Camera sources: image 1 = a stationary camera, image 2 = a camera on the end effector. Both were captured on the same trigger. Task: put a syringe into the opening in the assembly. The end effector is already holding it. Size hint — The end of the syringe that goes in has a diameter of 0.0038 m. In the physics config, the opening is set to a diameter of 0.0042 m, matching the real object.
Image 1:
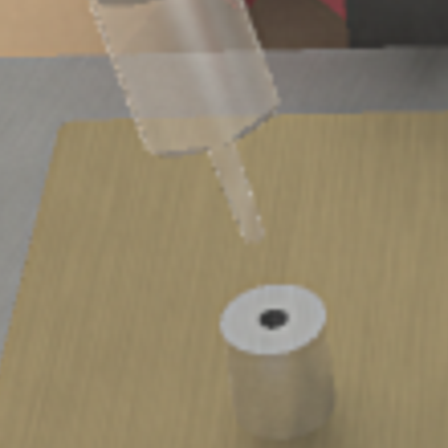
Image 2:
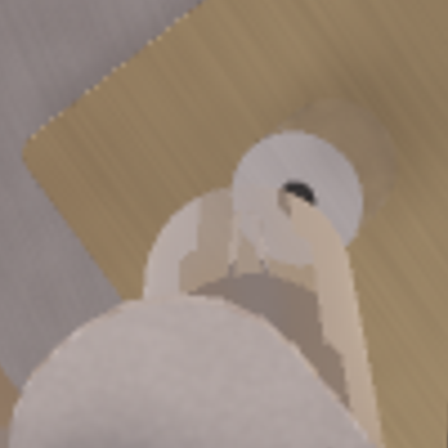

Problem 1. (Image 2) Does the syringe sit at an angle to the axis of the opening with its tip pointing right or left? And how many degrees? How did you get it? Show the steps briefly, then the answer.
Tip at (246, 225)
50 mm back along its center line: (253, 429)
If it were straight, that would be at (44, 409)
The difference has a component of 198.6 px right
At about 12.77 px/mm, that's 198.6 / 12.77 = 15.6 mm
Its tail end leans asin(15.6 / 50) = 18° that way, so its tip points left
=> Left, 18°
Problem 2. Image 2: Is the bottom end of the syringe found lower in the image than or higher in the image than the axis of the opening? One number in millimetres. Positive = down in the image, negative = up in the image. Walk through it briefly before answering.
Tip at (246, 225), opening at (296, 199)
Gap along the axis ≈ 16.0 mm
Pushed straight in, it lands at (291, 183)
Its miss has a component of 15.9 px up in the image
Scale that way ≈ 9.31 px/mm
Offset = 15.9 / 9.31 = 1.7 mm
=> -1.7
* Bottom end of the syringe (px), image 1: (255, 237)
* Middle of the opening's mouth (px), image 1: (273, 318)
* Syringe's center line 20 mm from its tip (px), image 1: (206, 106)
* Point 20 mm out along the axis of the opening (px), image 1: (257, 205)
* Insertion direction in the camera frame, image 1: [0.03, 0.80, 0.60]
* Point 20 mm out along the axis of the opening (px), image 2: (238, 254)
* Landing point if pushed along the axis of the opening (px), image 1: (267, 327)
